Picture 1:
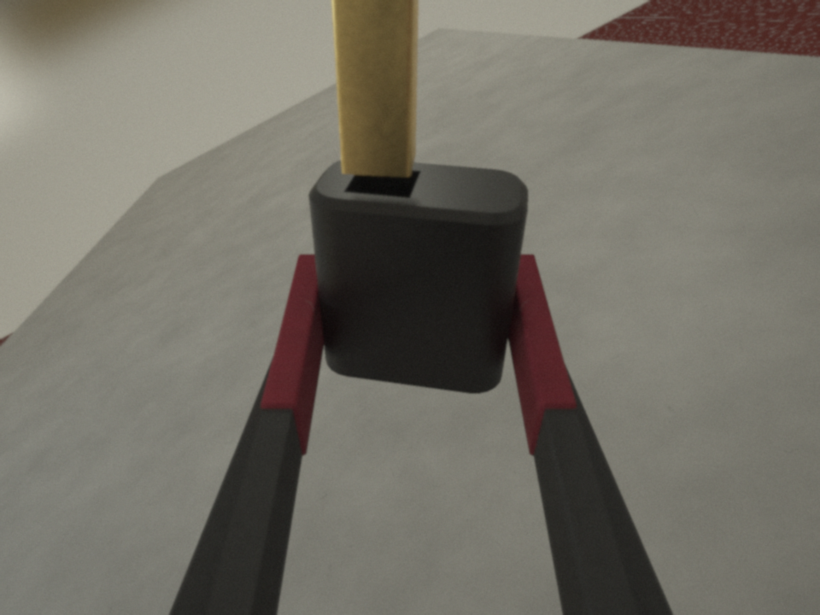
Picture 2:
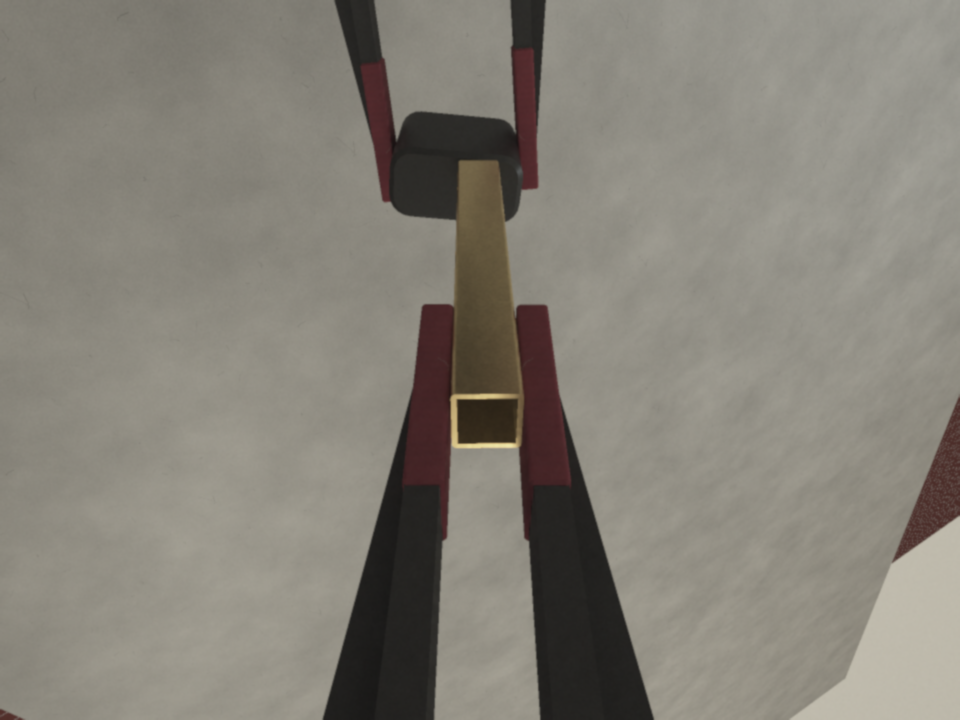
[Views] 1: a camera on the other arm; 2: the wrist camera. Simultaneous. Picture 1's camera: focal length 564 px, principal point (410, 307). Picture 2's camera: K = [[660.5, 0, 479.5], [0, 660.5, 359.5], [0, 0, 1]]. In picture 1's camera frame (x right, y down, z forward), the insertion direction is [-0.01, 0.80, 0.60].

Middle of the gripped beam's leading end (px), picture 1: (380, 162)
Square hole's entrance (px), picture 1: (383, 181)
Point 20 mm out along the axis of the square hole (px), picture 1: (381, 46)
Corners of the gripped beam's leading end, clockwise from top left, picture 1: (352, 149), (416, 152), (410, 177), (340, 173)
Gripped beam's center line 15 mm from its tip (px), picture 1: (378, 54)
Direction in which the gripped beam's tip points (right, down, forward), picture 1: [-0.01, 0.82, 0.57]
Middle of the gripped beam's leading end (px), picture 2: (478, 180)
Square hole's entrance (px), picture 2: (478, 188)
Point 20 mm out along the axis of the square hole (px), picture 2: (478, 218)
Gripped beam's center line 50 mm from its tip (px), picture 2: (481, 280)
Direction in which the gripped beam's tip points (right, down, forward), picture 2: [-0.02, -0.60, 0.80]
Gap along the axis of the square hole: 4.6 mm
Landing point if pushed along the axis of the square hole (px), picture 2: (478, 174)
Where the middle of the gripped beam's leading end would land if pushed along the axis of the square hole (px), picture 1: (380, 191)
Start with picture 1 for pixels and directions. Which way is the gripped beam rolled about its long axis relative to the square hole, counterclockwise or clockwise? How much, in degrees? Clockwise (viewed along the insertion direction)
Counterclockwise, 5.1°
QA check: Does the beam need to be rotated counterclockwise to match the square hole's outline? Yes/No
No
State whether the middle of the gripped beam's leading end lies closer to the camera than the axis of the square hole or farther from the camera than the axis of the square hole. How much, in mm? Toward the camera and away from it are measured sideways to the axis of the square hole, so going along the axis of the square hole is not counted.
Closer, 3.7 mm
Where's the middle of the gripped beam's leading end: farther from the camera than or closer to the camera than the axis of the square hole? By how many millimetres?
Closer, 3.7 mm
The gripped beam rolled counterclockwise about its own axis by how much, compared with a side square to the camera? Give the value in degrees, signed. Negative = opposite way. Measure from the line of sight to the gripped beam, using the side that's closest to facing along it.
-7.9
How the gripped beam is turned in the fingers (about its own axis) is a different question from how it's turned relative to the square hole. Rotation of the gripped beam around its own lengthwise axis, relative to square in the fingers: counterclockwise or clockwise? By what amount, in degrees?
0.0°
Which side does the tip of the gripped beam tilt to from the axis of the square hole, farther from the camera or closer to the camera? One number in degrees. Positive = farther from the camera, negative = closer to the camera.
-1.9
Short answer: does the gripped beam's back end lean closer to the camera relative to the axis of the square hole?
No
